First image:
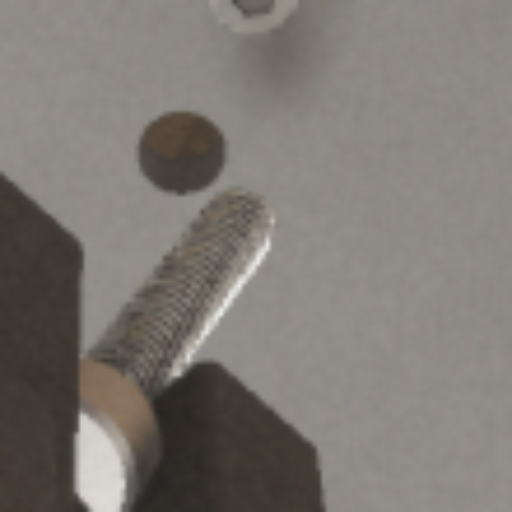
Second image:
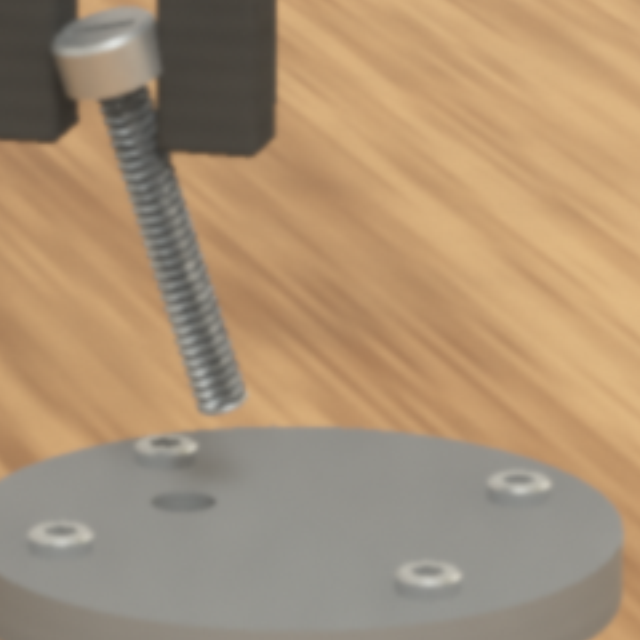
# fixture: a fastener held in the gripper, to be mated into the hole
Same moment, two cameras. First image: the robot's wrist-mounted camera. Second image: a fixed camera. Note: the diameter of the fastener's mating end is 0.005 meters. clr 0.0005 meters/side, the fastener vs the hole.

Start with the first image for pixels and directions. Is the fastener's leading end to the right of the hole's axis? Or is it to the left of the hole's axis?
right
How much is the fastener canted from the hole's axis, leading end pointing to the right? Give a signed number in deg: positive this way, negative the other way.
17.4
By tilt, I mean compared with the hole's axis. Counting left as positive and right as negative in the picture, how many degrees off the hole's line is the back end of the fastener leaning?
17.4°
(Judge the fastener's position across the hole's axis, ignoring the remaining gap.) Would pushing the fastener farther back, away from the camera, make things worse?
Yes
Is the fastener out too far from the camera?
Yes
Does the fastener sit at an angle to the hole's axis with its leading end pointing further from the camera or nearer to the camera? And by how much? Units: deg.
further, 3.9°
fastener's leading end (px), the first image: [240, 222]
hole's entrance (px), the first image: [181, 153]
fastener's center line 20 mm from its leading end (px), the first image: [148, 342]
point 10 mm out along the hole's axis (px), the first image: [185, 213]
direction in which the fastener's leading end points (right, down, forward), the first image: [0.30, -0.36, 0.88]
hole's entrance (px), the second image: [183, 502]
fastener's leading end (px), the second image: [223, 404]
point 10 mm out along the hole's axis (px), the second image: [183, 396]
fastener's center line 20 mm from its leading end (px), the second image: [159, 207]
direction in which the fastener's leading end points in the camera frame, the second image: [0.28, 0.86, 0.42]
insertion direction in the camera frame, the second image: [-0.01, 0.95, 0.33]
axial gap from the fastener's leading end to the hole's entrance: 9.1 mm
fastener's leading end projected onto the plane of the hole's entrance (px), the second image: [223, 499]
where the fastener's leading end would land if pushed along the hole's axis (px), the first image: [235, 168]
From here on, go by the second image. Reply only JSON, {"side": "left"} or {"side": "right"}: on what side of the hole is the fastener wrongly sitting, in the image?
{"side": "right"}
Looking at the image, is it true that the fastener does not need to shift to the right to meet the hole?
Yes
